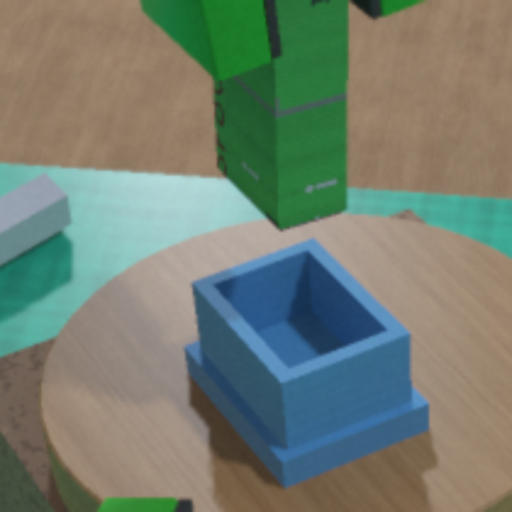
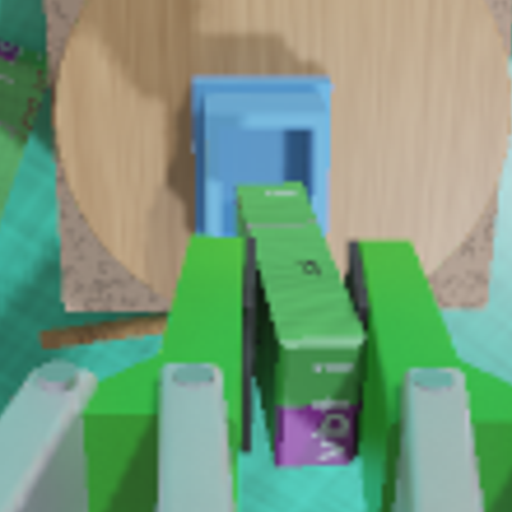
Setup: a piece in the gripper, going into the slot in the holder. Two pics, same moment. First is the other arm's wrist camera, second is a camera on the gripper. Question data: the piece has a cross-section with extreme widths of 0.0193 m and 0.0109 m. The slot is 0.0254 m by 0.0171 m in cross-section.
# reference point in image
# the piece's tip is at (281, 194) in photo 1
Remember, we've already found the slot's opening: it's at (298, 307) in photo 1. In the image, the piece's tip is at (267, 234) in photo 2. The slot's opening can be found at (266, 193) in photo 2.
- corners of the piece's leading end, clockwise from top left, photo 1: (225, 174), (280, 159), (338, 214), (281, 231)
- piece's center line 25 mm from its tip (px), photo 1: (277, 25)
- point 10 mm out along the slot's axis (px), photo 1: (293, 250)
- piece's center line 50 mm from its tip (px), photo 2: (313, 387)
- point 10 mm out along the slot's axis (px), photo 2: (270, 214)
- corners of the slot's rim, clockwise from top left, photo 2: (219, 127), (314, 127), (311, 256), (220, 256)
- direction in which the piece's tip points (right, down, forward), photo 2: [-0.02, -0.51, 0.86]
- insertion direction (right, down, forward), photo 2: [0.04, -0.51, 0.86]
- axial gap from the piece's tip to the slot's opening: 20 mm
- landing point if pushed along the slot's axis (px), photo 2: (260, 191)
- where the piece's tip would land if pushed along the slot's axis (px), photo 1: (290, 308)
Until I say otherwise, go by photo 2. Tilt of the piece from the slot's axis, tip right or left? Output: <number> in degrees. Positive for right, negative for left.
-3
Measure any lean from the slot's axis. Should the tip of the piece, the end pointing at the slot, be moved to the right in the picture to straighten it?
Yes
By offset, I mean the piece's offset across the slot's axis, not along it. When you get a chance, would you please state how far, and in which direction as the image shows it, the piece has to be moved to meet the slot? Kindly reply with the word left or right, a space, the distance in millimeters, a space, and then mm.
right 1 mm
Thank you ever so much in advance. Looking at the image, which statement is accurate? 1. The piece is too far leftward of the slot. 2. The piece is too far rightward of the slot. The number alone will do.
1
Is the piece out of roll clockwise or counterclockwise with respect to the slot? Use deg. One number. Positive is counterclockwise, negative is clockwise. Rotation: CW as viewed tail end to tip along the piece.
0
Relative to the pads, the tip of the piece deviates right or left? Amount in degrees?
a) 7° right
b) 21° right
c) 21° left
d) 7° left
d
